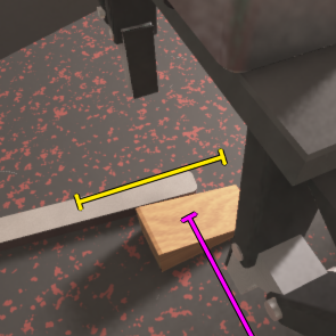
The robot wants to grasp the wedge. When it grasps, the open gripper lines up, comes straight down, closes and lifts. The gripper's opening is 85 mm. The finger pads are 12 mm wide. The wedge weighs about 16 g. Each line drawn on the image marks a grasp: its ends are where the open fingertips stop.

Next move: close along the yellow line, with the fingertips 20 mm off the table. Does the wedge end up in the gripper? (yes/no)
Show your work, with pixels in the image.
Open fingertips: [78, 202] and [222, 156]
Way in: clear.
Between the pads: nothing. They close 10 mm to the side of it.
Answer: no
